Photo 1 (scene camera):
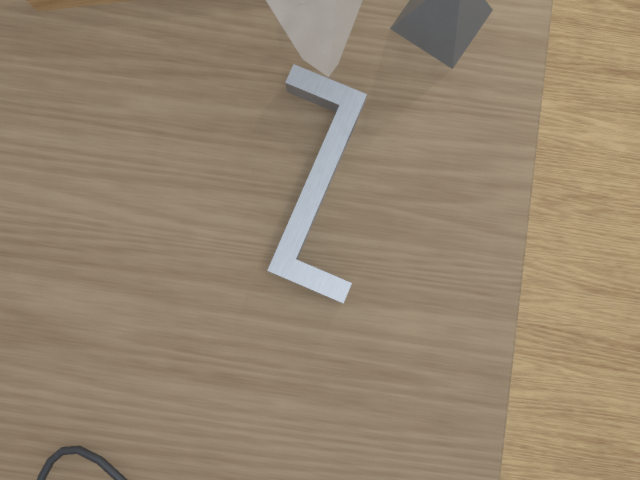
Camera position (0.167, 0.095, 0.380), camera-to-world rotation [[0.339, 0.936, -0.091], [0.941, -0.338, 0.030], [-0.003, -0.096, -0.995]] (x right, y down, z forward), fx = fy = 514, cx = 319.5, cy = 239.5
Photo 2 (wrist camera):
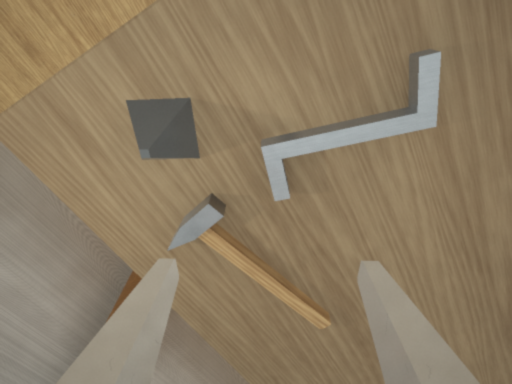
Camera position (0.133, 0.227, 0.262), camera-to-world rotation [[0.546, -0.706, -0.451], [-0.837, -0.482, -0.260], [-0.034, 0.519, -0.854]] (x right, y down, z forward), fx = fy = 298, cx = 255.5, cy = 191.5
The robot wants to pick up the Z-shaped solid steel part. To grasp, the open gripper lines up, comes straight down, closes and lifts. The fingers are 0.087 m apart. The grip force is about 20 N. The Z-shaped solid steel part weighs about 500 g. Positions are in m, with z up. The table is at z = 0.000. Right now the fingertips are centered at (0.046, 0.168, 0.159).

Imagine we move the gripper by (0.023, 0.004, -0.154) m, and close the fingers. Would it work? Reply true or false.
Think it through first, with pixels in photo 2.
Open fingertips: (229, 122) and (328, 122)
Their height above the table: 0.004 m
Way in: a finger hits the Z-shaped solid steel part at (330, 131).
Answer: false
